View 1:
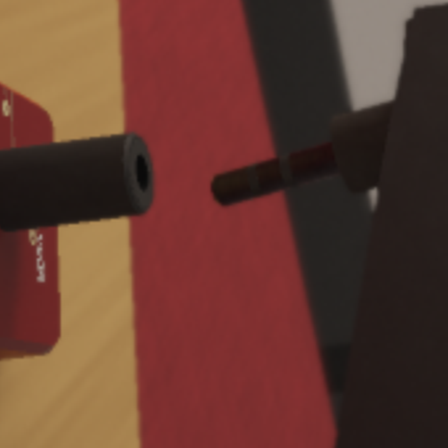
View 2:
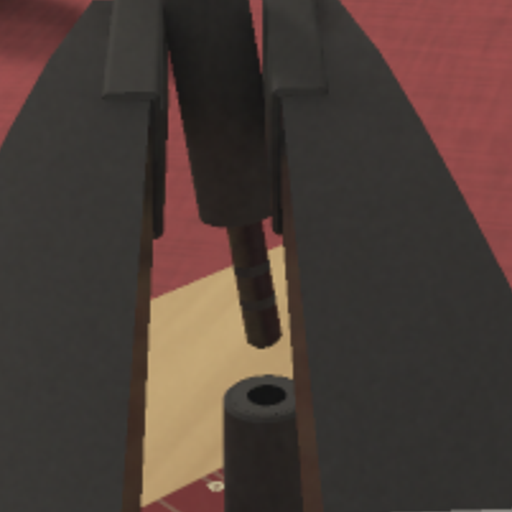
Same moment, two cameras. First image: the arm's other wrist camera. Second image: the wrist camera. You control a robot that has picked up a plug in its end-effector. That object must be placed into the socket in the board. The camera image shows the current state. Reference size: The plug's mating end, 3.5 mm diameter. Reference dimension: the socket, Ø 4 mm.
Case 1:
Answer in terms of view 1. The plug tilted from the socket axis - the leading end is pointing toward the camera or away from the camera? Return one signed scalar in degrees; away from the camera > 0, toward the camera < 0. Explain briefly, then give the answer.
Leading end at (215, 192)
10 mm back along its center line: (307, 166)
If it were straight, that would be at (311, 179)
The difference has a component of 1.2 px toward the camera
At about 2.04 px/mm, that's 1.2 / 2.04 = 0.6 mm
Its tail end leans asin(0.6 / 10) = 3° that way, so its leading end points away from the camera
So: 3
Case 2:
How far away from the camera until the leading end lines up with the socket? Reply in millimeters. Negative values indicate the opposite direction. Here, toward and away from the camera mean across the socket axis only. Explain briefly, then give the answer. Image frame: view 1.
View 1: leading end at (215, 192), socket at (141, 172)
View 2: leading end at (265, 342), socket at (266, 395)
Let g be the gap along the axis, d the offset away from view 1's camera, and s the offset downward in view 1
s ≈ 3.0 mm
In view 1 it looks 7.0 mm out along the axis: 0.95 g + 0.31 d = 7.0
In view 2 it looks -0.1 mm across the axis (right is positive): 0.6 d + 0.8 s = -0.1
Solving: g = 8.7 mm, d = -4.2 mm
So: 4.2
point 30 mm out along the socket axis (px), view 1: (422, 136)
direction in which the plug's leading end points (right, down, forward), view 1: [-0.95, 0.27, 0.12]
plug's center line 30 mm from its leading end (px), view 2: (213, 50)
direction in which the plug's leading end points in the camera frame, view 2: [0.15, 0.96, 0.22]
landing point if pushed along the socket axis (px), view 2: (266, 423)
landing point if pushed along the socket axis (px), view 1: (132, 203)
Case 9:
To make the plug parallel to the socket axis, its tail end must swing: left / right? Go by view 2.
right
